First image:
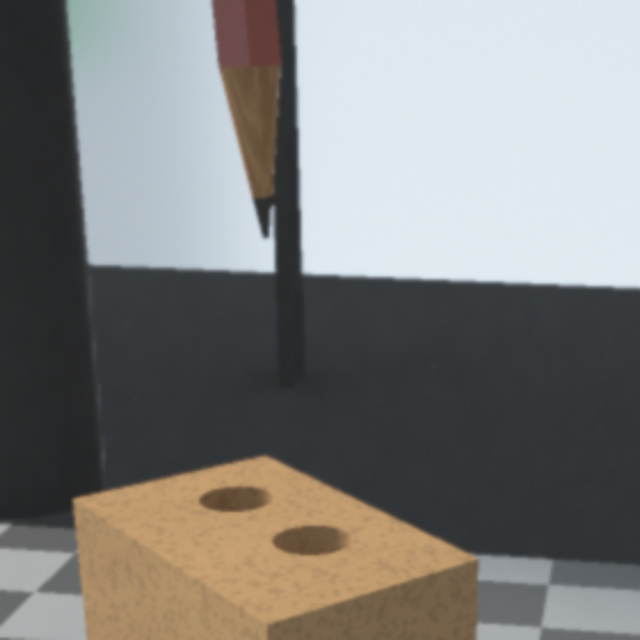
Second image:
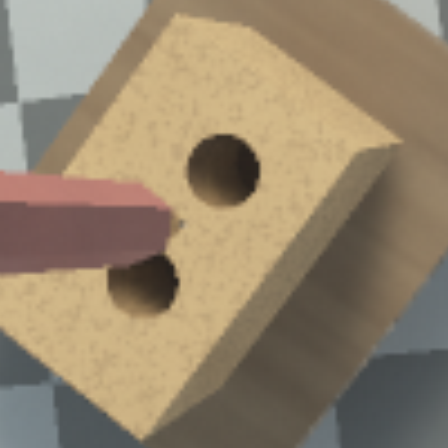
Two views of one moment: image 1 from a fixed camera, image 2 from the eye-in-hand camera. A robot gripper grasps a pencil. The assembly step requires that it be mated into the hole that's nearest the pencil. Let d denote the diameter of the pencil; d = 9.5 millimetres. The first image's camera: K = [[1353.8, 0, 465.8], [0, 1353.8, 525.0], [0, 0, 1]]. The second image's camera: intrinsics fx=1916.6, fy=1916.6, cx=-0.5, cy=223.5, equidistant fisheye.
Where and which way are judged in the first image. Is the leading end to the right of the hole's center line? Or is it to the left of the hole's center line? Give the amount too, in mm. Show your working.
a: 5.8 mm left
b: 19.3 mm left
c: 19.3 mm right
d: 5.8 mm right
Leading end at (266, 238), hole at (236, 498)
Gap along the axis ≈ 38.1 mm
Pushed straight in, it lands at (275, 495)
Its miss has a component of 39.7 px to the right
Scale that way ≈ 6.81 px/mm
Offset = 39.7 / 6.81 = 5.8 mm
Final answer: d
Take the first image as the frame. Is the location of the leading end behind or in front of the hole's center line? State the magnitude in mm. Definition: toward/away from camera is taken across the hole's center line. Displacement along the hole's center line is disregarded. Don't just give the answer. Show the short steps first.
The first image: leading end at (266, 238), hole at (236, 498)
The second image: leading end at (181, 224), hole at (223, 171)
Let g be the gap along the axis, d the offset away from the first image's camera, and s the offset to the right in the first image
s ≈ 5.8 mm
In the first image it looks 36.0 mm out along the axis: 0.94 g + 0.35 d - 0.01 s = 36.0
In the second image it looks 6.2 mm out along the axis: 0.21 g - 0.95 d - 0.22 s = 6.2
Solving: g = 38.1 mm, d = 0.6 mm
Final answer: behind, 0.6 mm
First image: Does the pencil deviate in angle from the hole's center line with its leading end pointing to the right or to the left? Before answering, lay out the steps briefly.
Leading end at (266, 238)
30 mm back along its center line: (243, 7)
If it were straight, that would be at (257, 6)
The difference has a component of 13.4 px to the left
At about 7.73 px/mm, that's 13.4 / 7.73 = 1.7 mm
Its tail end leans asin(1.7 / 30) = 3° that way, so its leading end points to the right
Final answer: right
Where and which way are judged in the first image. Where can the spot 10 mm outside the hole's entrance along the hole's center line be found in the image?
(232, 434)
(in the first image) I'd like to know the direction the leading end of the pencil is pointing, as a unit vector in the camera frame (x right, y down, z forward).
[0.04, 0.93, 0.35]
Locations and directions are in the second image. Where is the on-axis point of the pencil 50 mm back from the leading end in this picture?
(65, 224)
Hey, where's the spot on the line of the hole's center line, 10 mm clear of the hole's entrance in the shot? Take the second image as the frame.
(207, 174)
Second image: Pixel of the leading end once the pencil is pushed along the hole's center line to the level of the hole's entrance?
(242, 207)
